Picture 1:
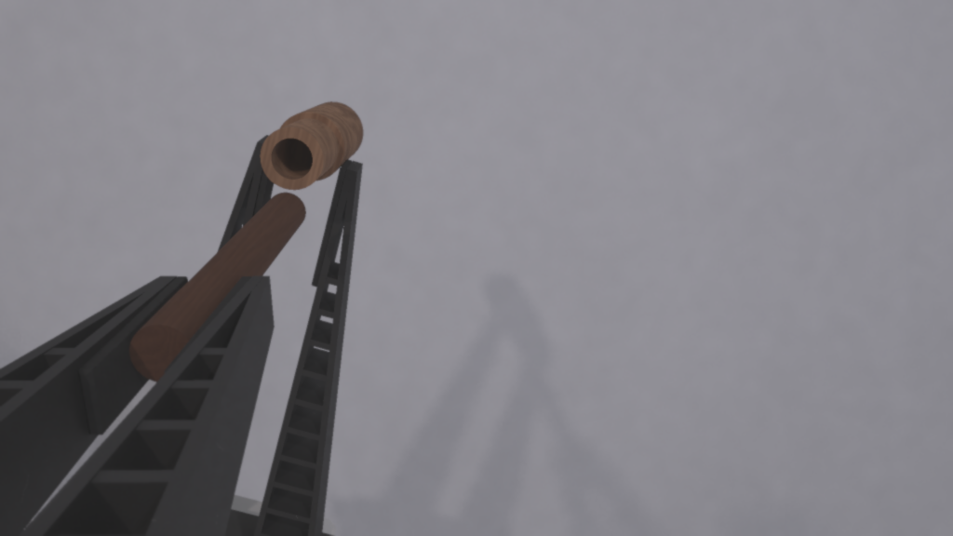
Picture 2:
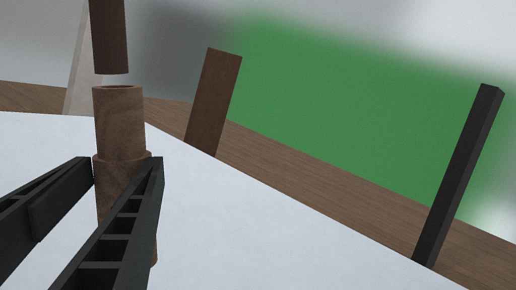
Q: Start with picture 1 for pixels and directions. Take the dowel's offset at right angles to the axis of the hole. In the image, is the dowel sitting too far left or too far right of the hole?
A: Left
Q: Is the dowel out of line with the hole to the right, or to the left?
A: left
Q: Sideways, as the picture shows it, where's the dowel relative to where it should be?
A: Too far left
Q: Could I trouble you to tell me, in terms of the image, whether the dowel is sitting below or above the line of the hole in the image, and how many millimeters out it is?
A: Below, 10.6 mm
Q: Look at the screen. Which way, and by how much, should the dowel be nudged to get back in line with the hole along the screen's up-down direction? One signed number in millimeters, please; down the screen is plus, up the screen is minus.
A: -10.6 mm
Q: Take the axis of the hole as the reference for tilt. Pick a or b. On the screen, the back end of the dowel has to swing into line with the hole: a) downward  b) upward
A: b
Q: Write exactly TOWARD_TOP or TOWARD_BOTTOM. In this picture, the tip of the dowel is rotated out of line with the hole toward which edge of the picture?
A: TOWARD_TOP
